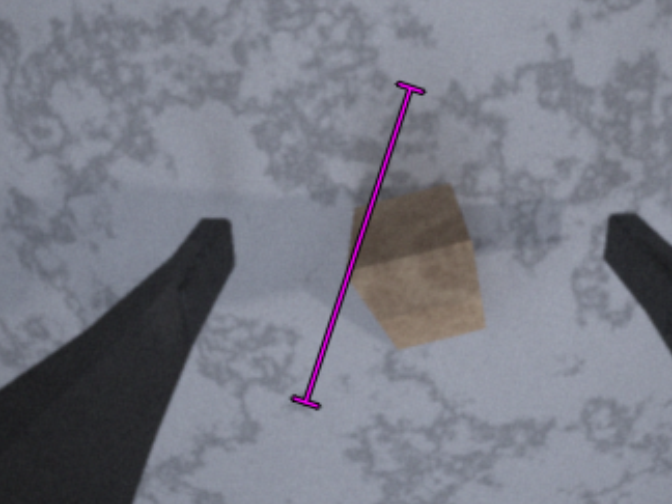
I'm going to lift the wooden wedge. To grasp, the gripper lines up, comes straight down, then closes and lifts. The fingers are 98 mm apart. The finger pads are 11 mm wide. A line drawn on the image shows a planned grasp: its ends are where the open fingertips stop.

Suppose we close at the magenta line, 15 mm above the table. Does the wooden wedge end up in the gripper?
No.
